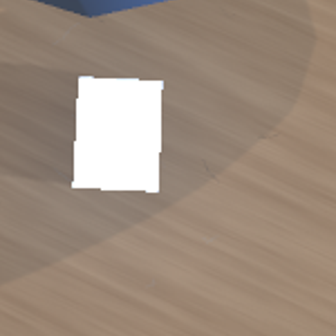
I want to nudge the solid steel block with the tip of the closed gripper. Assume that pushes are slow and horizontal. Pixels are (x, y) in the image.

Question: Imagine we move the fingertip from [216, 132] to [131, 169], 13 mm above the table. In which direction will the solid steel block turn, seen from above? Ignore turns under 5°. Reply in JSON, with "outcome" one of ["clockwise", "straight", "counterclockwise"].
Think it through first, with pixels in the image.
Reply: In the image, it goes mostly left.
The center of mass is at [117, 135].
The push's line passes below the center of mass.
Pushing left, below the center of mass, turns it clockwise.
Answer: {"outcome": "clockwise"}
